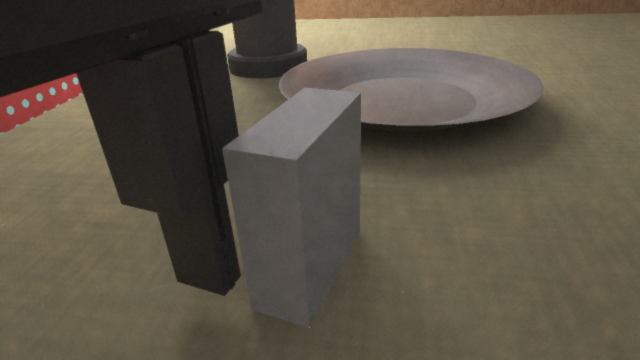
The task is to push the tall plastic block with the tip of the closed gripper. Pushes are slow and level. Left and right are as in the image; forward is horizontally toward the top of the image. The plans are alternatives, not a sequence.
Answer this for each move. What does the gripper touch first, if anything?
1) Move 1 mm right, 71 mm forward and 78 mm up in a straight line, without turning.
Nothing
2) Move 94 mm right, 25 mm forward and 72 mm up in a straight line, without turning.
The tall plastic block
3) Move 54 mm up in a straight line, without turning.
Nothing
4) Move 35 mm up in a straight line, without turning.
Nothing
